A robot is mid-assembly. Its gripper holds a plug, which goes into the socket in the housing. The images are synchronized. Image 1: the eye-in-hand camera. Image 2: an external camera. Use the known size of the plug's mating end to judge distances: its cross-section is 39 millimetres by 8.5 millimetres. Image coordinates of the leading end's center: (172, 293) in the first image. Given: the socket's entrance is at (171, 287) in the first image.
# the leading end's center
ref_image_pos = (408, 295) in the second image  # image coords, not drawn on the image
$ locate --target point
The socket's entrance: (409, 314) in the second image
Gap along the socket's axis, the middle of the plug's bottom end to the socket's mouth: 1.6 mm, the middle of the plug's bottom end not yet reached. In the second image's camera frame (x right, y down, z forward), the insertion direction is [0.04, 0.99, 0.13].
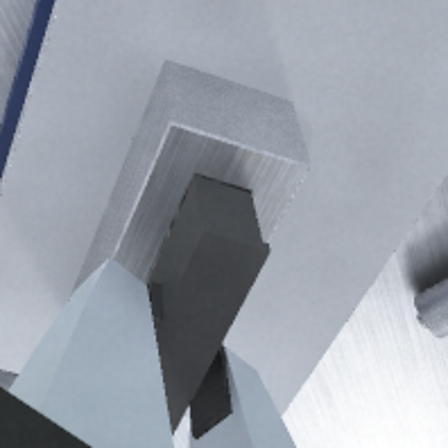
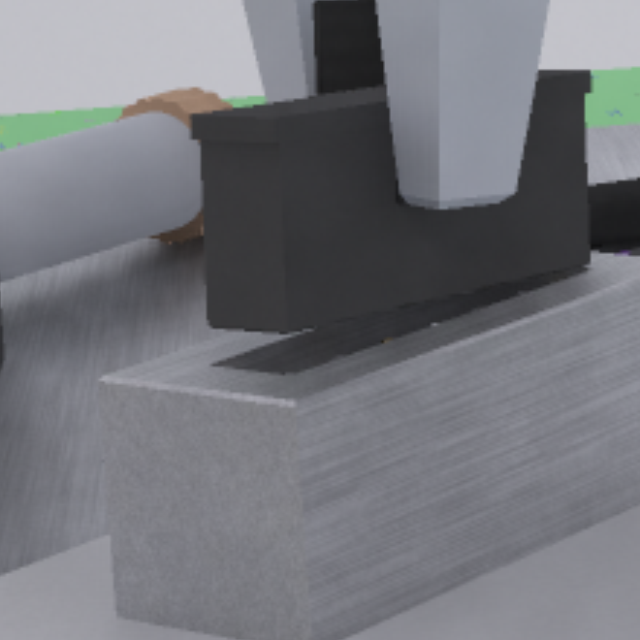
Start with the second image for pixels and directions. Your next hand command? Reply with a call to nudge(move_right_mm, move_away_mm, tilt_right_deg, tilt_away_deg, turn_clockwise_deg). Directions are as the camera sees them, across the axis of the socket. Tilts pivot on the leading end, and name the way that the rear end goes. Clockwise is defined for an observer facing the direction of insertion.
nudge(0.0, 0.0, -2, -4, 0)
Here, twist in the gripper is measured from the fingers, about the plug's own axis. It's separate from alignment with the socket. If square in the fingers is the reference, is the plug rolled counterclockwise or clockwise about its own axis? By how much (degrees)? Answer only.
counterclockwise, 23°
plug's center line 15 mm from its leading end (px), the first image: (176, 352)
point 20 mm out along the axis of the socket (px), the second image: (394, 81)
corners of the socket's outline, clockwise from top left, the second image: (206, 365), (515, 261), (593, 269), (289, 375)
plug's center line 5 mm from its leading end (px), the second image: (406, 236)
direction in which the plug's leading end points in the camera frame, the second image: [0.03, 1.00, 0.05]
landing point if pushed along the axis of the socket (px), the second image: (409, 314)
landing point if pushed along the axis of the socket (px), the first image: (171, 287)
